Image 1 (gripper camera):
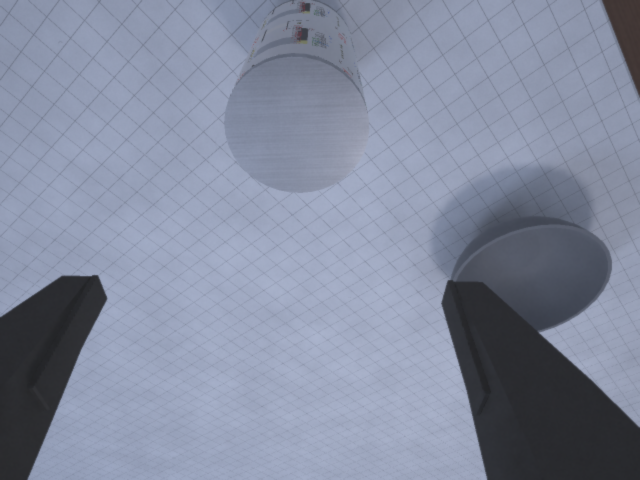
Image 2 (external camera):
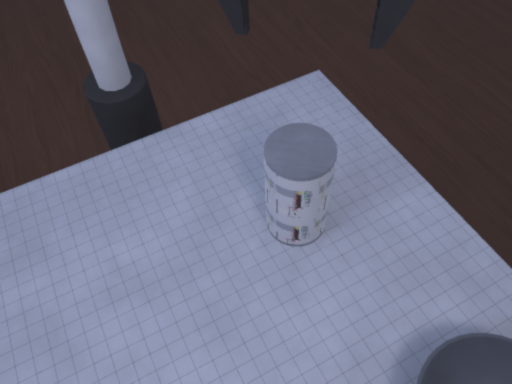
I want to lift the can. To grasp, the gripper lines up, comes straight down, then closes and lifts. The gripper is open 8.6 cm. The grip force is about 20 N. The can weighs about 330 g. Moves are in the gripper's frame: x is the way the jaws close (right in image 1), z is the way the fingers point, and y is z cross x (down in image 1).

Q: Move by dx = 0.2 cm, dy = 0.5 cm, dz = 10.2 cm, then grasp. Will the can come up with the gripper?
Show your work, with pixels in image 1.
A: Open fingertips: (201, 130) and (396, 134)
Their height above the table: 12.9 cm
Way in: clear.
Between the pads: nothing. They close 0.7 cm short of it.
Answer: No.
